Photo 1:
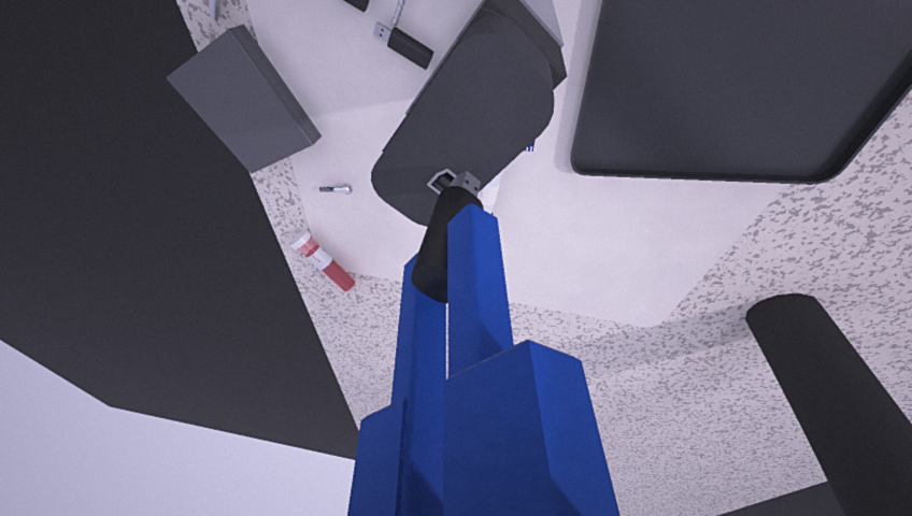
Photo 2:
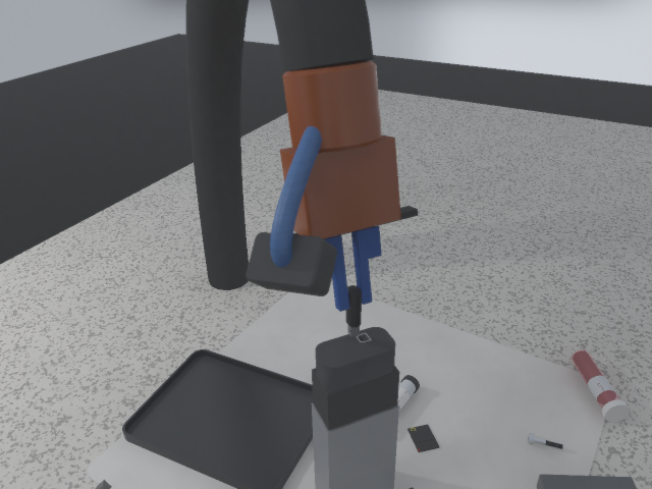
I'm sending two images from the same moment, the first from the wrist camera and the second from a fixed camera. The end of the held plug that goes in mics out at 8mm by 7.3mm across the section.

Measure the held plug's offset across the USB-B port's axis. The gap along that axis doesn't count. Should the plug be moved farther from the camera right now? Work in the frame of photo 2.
Yes
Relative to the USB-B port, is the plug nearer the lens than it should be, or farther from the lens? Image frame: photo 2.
Nearer
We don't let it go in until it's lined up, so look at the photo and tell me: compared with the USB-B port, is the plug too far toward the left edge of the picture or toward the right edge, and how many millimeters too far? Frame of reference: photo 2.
Toward the left edge, 8.3 mm
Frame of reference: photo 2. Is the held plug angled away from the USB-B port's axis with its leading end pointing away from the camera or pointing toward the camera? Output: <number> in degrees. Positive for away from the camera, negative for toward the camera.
0
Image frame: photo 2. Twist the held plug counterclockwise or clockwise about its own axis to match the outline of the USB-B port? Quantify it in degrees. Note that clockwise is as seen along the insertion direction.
clockwise, 1°
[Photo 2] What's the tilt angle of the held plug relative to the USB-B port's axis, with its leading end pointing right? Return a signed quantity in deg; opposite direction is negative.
0
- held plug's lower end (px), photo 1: [466, 183]
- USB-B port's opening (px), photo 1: [447, 184]
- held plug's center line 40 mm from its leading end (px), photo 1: [443, 271]
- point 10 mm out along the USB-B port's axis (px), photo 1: [441, 201]
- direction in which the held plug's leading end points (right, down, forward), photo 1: [0.18, -0.69, 0.70]
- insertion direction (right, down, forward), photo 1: [0.18, -0.69, 0.70]
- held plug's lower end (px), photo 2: [353, 333]
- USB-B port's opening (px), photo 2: [363, 337]
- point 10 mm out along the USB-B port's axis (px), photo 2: [363, 328]
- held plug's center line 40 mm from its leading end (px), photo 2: [353, 294]
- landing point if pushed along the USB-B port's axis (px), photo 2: [353, 338]
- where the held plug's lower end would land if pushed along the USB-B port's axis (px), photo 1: [468, 175]
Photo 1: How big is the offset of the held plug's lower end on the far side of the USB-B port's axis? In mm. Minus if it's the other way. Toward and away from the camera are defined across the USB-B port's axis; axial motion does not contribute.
-5.9
